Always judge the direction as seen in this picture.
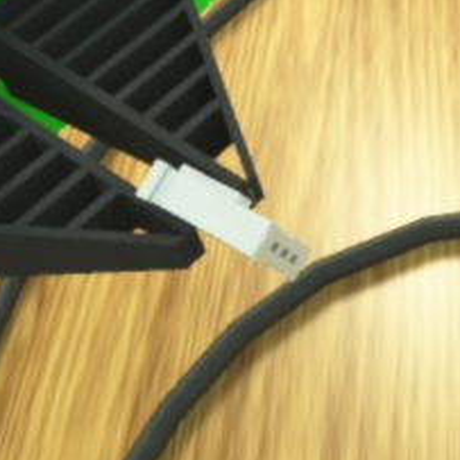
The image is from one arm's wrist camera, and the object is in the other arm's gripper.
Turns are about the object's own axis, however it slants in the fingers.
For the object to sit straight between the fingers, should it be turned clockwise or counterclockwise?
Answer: Clockwise
